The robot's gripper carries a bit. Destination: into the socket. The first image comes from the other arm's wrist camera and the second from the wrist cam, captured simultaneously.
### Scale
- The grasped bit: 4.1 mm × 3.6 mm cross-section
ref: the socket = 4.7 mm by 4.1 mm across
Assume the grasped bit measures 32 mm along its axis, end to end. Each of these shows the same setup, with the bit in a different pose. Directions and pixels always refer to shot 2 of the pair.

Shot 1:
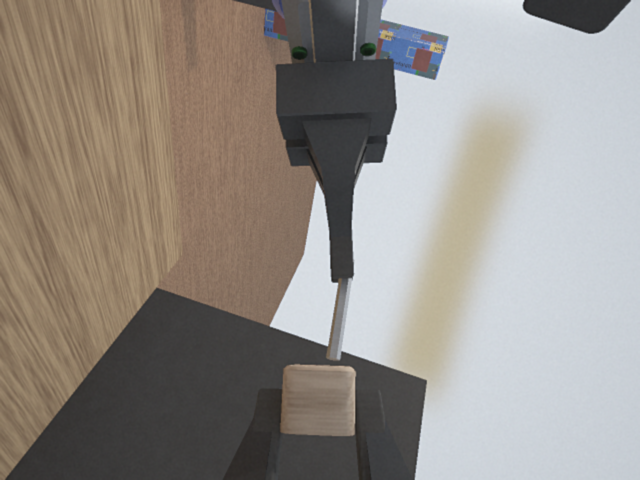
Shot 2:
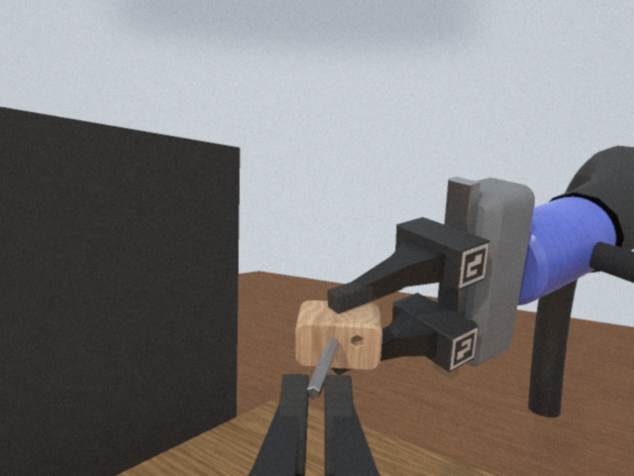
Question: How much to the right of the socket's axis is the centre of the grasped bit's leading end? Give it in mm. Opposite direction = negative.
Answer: -8.3

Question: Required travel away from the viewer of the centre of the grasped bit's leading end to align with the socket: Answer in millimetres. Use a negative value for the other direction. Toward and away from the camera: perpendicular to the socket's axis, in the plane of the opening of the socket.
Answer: 0.6

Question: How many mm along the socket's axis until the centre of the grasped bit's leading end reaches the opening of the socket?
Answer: 1.9 mm

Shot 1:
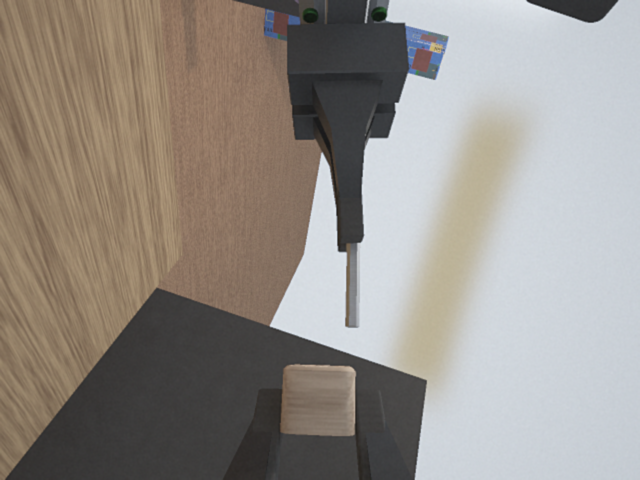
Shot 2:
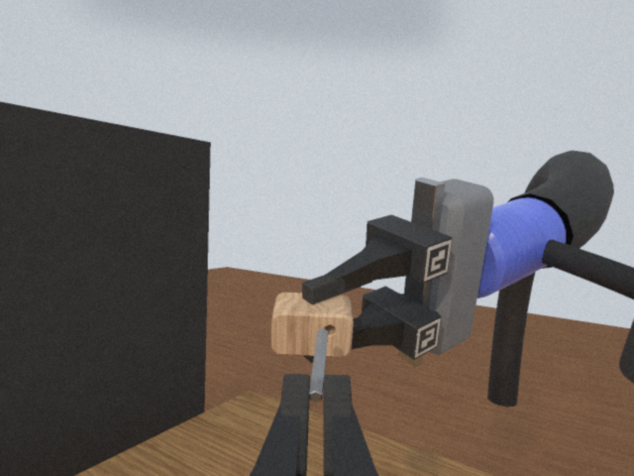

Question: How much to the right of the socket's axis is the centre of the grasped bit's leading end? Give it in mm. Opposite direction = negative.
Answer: -2.6

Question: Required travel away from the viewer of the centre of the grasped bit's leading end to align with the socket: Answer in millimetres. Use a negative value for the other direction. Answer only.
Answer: 6.1

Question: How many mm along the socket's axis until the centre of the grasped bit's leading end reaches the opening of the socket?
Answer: 10.9 mm

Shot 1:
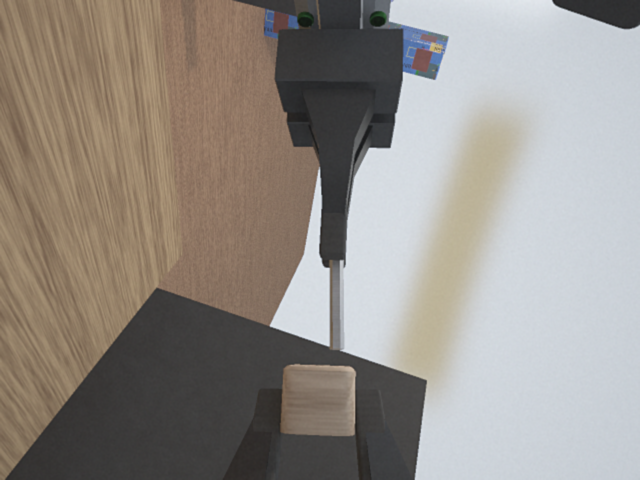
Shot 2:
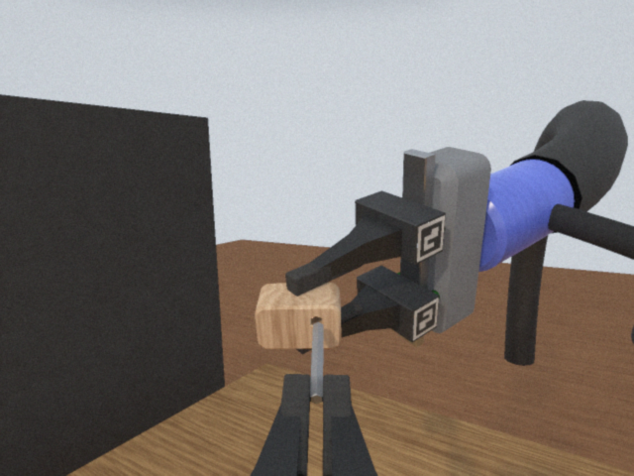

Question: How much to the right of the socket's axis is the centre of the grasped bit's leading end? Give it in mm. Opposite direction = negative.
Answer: 0.5

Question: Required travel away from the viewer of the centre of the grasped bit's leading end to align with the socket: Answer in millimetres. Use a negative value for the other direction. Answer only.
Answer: 1.7

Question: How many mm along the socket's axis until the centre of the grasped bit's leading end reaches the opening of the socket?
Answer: 4.5 mm
